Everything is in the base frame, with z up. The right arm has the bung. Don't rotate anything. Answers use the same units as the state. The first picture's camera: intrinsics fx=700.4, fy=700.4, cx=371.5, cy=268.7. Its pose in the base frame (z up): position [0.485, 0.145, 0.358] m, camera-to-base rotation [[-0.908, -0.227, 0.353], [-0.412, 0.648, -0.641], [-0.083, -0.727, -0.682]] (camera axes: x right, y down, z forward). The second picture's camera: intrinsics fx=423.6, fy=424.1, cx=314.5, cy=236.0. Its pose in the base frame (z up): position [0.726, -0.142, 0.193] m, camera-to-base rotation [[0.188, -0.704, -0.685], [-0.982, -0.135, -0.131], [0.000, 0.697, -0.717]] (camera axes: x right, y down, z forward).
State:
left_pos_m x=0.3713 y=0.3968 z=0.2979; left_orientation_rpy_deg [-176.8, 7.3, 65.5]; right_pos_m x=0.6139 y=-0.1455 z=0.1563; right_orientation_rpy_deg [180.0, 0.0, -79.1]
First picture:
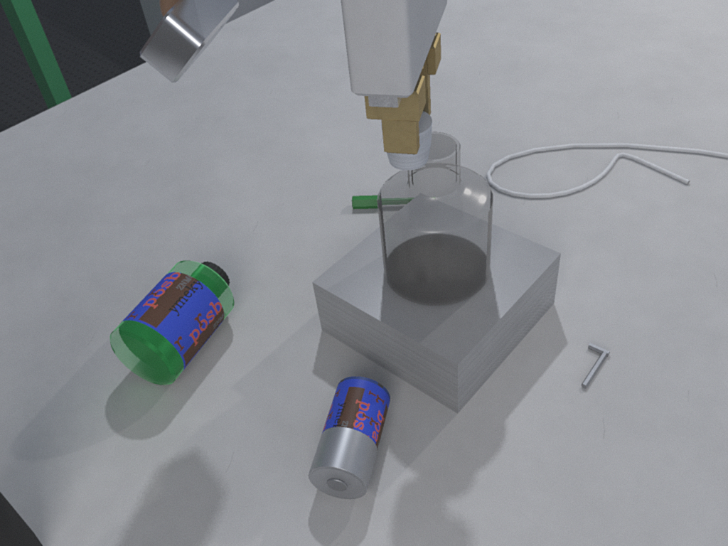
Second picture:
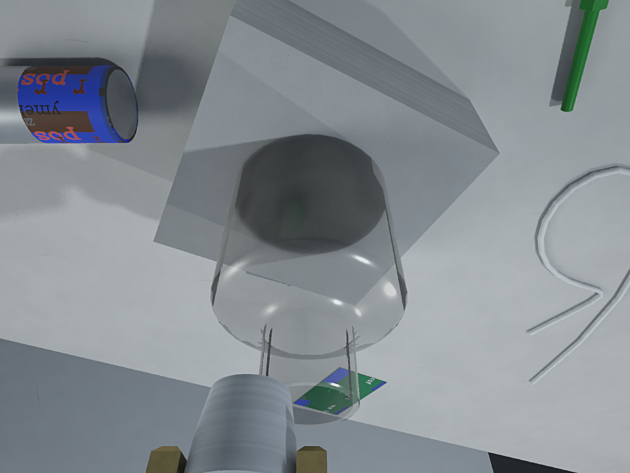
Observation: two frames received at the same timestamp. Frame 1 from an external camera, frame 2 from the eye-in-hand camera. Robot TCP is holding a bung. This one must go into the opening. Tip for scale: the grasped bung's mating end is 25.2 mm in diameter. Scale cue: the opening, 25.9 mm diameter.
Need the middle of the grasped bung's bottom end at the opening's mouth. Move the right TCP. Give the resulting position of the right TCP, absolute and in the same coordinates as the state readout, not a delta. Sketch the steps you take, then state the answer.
Now at x=0.6139 y=-0.1455 z=0.1563
Move by x=-0.0078 y=-0.0170 z=-0.0012
x: 0.6139 - 0.0078 = 0.6061
y: -0.1455 - 0.0170 = -0.1625
z: 0.1563 - 0.0012 = 0.1551
Final answer: x=0.6061 y=-0.1625 z=0.1551

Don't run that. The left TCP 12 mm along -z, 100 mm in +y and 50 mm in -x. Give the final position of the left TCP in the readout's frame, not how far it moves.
x=0.3213 y=0.4968 z=0.2859

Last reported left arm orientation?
[-176.8, 7.3, 65.5]
